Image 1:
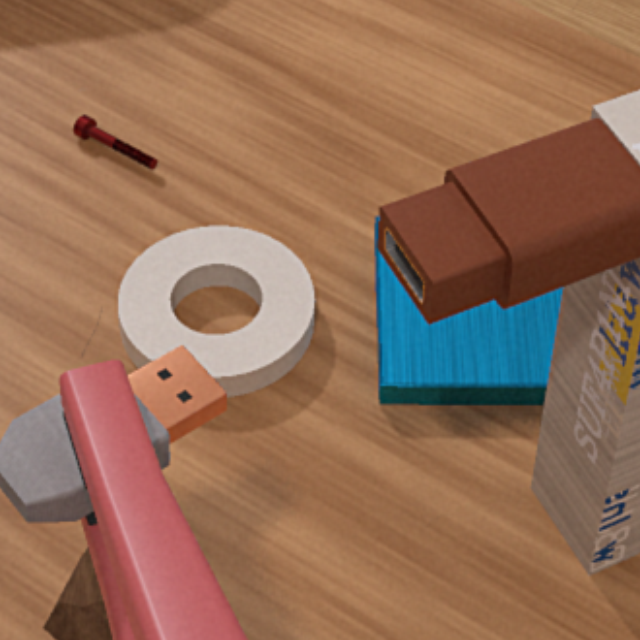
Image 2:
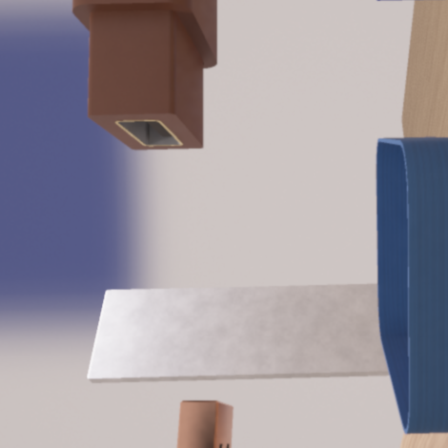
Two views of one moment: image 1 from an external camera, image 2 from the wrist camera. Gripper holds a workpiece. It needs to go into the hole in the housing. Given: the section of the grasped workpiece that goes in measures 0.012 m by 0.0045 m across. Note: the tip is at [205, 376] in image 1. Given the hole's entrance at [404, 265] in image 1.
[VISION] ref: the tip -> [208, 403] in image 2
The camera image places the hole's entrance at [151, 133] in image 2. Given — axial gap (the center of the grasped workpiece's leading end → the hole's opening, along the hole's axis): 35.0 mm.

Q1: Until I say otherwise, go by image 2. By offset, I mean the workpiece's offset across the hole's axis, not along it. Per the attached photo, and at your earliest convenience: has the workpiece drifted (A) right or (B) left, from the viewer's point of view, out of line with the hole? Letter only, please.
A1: A
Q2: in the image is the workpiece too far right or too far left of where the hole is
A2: too far right
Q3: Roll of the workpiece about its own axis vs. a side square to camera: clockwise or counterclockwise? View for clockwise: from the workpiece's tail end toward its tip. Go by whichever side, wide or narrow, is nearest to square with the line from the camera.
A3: counterclockwise
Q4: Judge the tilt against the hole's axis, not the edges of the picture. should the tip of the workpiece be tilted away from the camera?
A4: no
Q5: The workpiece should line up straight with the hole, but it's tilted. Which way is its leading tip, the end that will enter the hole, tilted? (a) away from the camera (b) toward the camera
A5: a
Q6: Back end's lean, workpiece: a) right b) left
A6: b
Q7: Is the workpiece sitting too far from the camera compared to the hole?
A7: No
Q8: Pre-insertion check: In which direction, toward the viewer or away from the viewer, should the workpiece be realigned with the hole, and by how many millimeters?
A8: Away from the viewer, 2.9 mm
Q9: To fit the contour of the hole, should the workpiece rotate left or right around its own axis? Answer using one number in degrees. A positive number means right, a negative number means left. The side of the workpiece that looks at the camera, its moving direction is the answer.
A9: 0
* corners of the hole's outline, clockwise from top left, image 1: [386, 227], [423, 282], [422, 303], [385, 248]
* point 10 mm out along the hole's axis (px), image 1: [347, 285]
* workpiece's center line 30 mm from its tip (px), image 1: [38, 473]
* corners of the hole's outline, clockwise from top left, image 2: [116, 121], [157, 120], [181, 144], [146, 145]
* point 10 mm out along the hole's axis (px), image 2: [150, 207]
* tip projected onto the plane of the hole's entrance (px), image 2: [208, 130]
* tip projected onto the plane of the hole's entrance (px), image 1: [405, 301]
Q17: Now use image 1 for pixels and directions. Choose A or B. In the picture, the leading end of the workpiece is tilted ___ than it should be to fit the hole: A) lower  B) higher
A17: B
